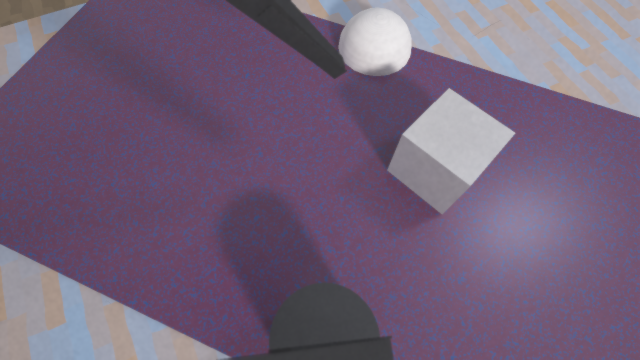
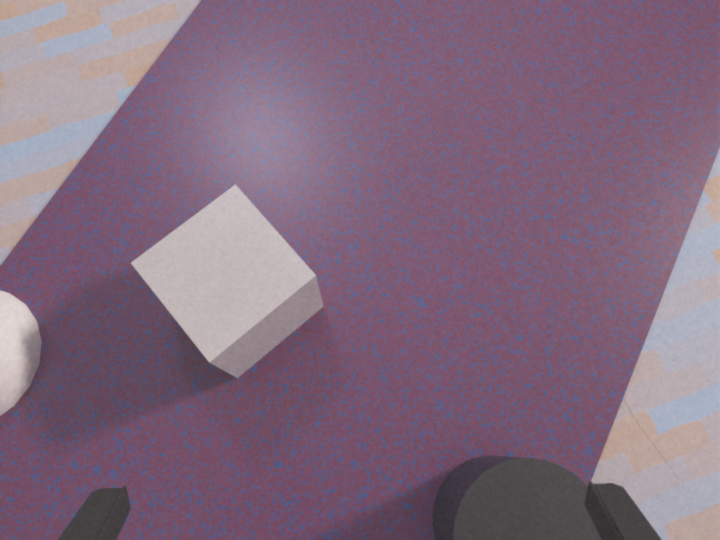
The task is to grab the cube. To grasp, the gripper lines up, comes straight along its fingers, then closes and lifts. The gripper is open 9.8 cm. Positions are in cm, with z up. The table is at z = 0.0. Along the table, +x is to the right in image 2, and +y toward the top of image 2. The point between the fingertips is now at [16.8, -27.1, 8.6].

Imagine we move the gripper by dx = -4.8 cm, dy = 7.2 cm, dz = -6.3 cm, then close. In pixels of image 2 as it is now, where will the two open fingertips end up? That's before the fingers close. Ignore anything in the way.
[85, 264] and [360, 262]

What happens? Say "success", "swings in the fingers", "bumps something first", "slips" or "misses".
success
